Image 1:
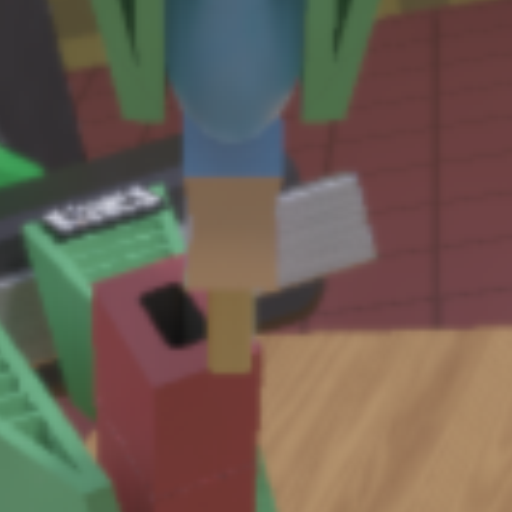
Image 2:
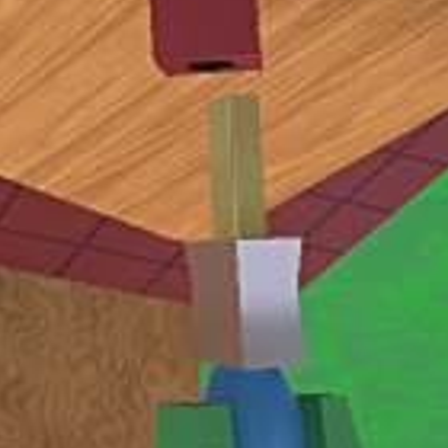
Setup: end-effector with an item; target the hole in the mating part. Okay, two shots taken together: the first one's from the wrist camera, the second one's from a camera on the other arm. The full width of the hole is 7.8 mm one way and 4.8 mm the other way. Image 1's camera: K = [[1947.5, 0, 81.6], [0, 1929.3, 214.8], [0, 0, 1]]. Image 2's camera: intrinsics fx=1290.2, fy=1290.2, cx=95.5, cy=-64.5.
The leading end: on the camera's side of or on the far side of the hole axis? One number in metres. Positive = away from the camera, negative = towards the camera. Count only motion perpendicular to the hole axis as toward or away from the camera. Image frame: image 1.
-0.0058
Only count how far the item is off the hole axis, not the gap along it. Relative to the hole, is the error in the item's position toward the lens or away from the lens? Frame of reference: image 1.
Toward the lens
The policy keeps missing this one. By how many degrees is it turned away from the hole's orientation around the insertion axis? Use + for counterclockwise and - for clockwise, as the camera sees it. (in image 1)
-26°
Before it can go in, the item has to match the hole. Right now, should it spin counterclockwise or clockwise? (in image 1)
counterclockwise
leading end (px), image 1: [229, 344]
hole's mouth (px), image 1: [175, 315]
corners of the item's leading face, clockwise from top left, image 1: [207, 314], [250, 315], [251, 374], [207, 374]
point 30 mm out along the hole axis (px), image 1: [177, 65]
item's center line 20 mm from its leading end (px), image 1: [231, 182]
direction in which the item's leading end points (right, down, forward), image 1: [0.05, 0.70, 0.71]
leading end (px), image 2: [231, 97]
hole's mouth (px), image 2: [210, 65]
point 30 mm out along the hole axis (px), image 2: [231, 361]
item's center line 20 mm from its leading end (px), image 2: [242, 284]
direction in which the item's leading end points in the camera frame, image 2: [-0.03, -0.97, 0.22]
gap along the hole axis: 0.0028 m
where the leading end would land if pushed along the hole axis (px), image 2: [229, 72]
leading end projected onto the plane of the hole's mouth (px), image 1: [228, 365]
